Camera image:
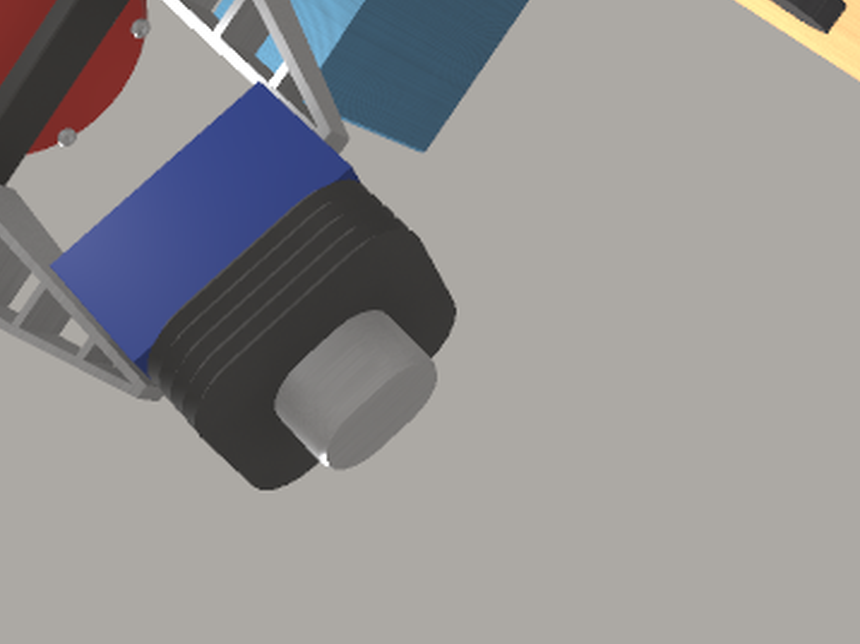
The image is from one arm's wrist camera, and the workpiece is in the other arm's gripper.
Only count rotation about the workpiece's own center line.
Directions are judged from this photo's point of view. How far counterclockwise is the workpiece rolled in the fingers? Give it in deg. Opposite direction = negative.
-22
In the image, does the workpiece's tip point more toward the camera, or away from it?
toward
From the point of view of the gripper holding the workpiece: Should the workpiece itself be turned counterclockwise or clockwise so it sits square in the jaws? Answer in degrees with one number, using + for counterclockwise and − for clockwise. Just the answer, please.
-22
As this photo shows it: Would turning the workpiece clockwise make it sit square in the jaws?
no
